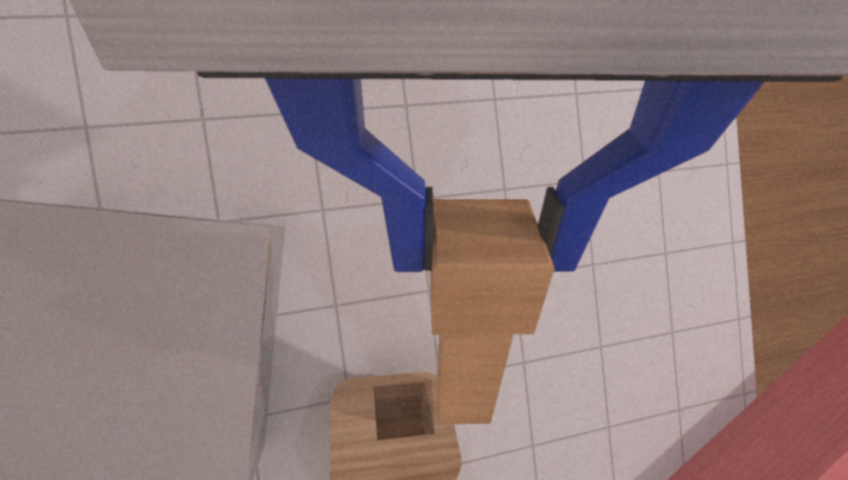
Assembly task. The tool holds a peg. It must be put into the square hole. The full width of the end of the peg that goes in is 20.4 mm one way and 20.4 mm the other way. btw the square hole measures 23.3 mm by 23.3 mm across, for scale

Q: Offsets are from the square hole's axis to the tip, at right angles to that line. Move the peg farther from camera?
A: No
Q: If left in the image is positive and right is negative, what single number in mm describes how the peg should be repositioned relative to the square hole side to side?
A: +23 mm
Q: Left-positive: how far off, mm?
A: -23 mm
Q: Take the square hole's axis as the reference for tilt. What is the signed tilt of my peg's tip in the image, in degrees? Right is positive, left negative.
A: 5°
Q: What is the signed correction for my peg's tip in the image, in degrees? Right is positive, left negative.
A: -5°
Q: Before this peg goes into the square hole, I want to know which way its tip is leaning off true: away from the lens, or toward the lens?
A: Away from the lens
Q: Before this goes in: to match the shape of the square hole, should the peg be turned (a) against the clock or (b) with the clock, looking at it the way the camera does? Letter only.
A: a
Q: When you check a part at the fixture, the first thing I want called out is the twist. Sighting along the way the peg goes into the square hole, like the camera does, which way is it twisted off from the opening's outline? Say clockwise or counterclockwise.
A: clockwise
